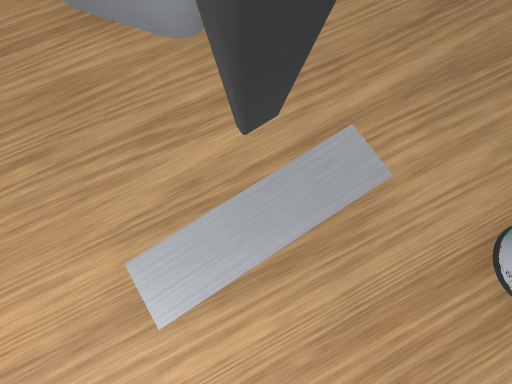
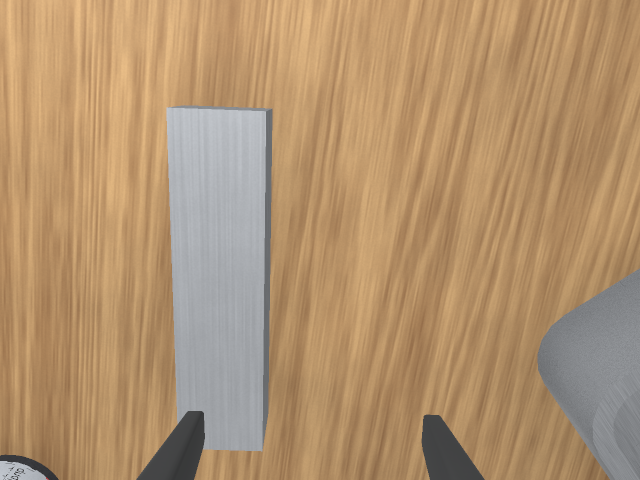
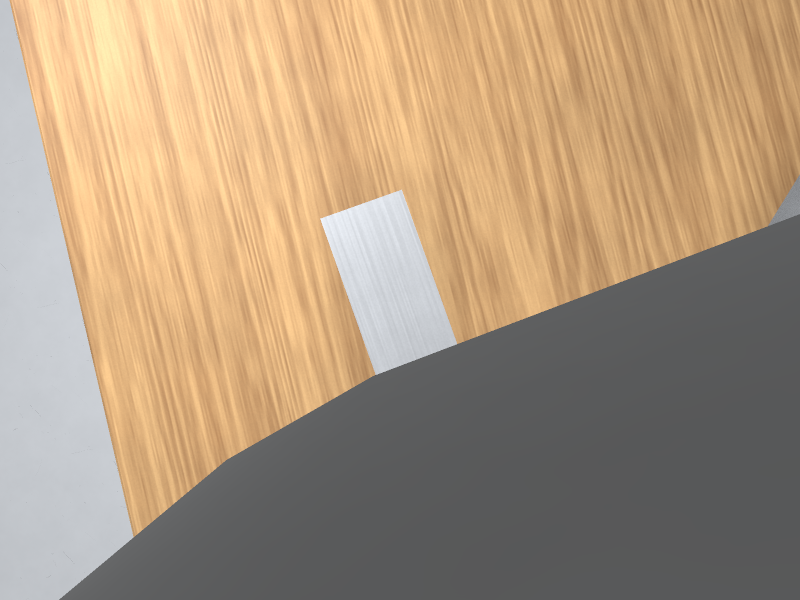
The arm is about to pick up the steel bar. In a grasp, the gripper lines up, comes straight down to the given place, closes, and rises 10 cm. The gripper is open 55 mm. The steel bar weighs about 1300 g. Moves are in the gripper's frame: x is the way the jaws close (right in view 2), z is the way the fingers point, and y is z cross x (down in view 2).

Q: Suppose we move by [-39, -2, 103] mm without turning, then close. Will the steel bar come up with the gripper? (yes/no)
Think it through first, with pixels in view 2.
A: Open fingertips: [162, 280] and [289, 282]
Their height above the table: 16 mm
Way in: clear.
The fingers overlap it by 13 mm from their tips.
Width at the pads: 37 mm
Once gripped, the pads press on it head-on.
Weight: about 1300 g
Center of mass: [224, 282], 1 mm horizontally from the middle of where it's gripped
The pads can hold that.
Answer: yes

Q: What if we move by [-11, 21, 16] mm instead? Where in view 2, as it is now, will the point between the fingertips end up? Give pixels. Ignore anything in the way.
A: [273, 458]

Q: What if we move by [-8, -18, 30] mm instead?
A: [286, 313]
